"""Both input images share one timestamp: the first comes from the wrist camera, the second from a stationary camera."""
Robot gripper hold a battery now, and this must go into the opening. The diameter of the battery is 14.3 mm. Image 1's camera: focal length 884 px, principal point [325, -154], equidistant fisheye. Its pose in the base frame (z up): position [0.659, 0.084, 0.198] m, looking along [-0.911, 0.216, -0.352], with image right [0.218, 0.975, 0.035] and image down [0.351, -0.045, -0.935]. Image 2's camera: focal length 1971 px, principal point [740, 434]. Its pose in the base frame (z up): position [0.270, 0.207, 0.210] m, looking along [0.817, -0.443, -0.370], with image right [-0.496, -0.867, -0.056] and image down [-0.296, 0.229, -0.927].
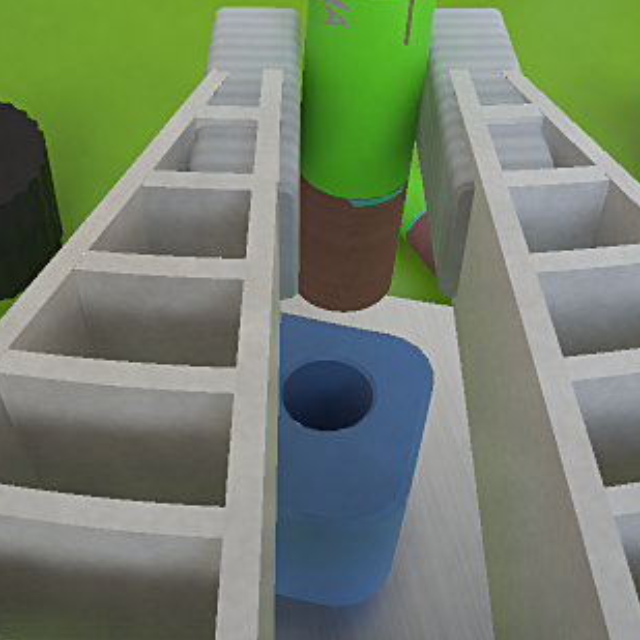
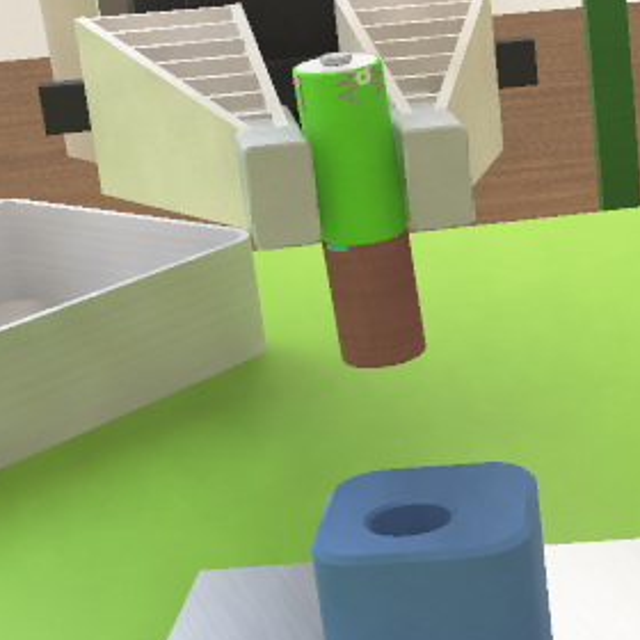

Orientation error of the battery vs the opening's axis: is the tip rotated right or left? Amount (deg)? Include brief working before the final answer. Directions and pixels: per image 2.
Tip at [384, 354]
50 mm back along its center line: [336, 63]
If it were straight, that would be at [346, 61]
The difference has a component of 9.8 px left
At about 6.33 px/mm, that's 9.8 / 6.33 = 1.5 mm
Its upper end leans asin(1.5 / 50) = 2° that way, so its tip points right
So: right, 2°

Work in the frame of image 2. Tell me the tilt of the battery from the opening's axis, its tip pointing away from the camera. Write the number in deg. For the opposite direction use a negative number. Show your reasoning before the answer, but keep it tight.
If it were straight, the battery would be seen about 72° from end-on
It's seen about 71° from end-on
Its upper end leans 72 - 71 = 1° closer to the camera, so its tip points farther from the camera
So: 1

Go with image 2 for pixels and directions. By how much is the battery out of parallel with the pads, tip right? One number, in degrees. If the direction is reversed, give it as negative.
3
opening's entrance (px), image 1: [327, 392]
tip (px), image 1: [340, 276]
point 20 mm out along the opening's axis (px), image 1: [332, 319]
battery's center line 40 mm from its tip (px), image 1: [367, 40]
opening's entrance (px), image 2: [409, 517]
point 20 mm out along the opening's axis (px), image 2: [396, 411]
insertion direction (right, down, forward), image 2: [0.06, 0.93, 0.37]
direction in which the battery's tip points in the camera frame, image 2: [0.08, 0.92, 0.39]
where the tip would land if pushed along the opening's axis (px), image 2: [405, 517]
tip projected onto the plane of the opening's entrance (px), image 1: [331, 393]

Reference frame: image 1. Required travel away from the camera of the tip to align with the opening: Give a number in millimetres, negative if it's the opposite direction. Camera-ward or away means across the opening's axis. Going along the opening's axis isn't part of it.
0.2

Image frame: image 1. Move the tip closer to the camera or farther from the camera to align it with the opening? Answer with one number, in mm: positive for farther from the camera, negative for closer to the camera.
0.2
